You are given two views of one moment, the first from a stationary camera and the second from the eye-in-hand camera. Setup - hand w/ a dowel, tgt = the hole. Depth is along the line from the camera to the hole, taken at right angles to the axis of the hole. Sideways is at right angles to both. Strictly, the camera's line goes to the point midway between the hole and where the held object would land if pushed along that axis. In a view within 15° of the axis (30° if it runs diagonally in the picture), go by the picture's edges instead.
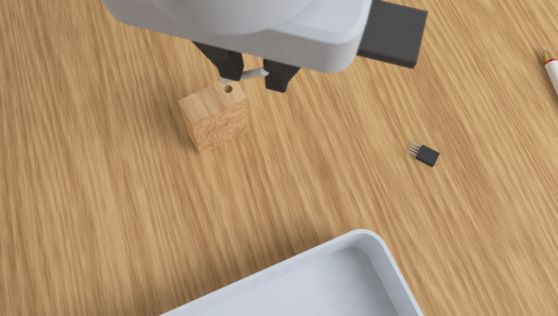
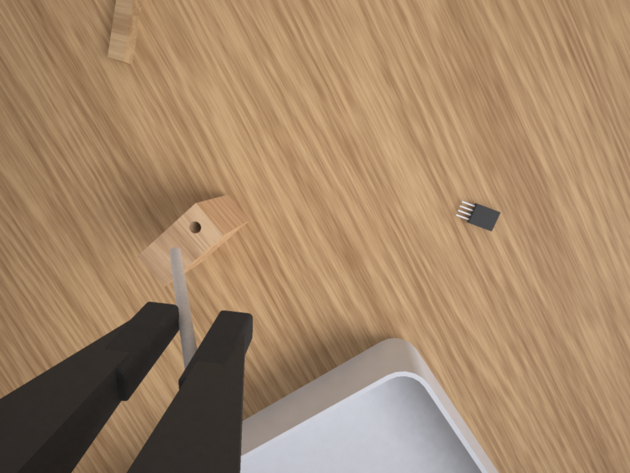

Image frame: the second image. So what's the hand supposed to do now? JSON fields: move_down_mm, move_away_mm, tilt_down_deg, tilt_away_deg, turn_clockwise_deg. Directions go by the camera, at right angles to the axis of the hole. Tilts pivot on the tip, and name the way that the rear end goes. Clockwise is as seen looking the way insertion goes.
{"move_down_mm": -5.8, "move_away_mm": -3.0, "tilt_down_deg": -31, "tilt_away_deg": 16, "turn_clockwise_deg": 0}
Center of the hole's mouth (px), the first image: (228, 89)
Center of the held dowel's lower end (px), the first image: (223, 79)
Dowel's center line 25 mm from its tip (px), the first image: (236, 77)
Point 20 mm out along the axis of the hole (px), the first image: (226, 71)
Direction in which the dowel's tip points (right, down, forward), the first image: [-0.39, -0.08, 0.92]
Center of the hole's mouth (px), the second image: (195, 227)
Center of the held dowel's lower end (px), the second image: (175, 251)
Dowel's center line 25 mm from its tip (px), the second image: (180, 289)
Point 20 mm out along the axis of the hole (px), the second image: (176, 235)
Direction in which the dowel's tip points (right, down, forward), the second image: [-0.36, -0.52, 0.78]
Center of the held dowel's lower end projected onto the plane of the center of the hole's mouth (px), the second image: (195, 241)
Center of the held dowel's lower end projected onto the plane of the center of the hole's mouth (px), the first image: (225, 97)

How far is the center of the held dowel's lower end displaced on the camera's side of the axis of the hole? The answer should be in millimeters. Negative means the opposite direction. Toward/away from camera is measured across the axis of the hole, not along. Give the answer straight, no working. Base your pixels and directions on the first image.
6.1

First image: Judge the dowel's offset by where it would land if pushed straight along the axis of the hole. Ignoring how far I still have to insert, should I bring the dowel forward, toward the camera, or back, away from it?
I should bring it back.
